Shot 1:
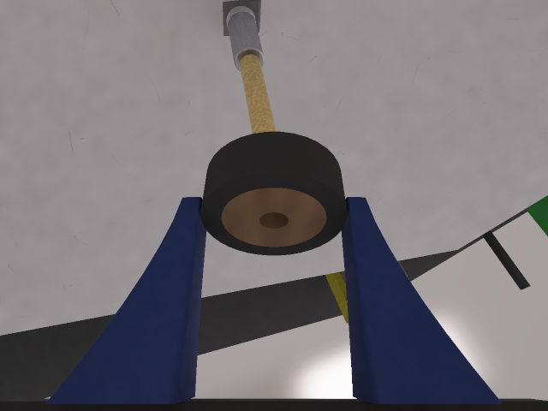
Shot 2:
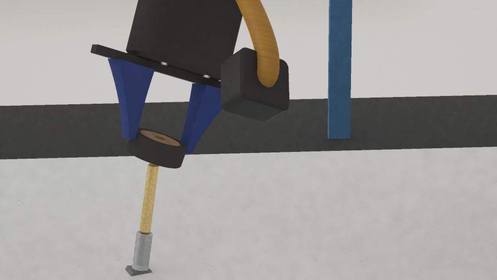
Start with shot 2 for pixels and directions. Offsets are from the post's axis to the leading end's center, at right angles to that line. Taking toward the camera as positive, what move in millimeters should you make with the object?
1.1 mm
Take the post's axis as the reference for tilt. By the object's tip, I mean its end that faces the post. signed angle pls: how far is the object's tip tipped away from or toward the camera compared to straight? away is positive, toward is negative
+1.5°
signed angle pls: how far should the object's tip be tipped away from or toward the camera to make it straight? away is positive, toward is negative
-1.5°
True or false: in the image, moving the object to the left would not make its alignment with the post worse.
False
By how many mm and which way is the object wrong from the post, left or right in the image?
0.6 mm left
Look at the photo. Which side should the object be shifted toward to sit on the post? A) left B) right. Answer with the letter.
B
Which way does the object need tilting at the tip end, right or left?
Right
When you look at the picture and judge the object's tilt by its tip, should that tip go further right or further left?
The tip should go further right.
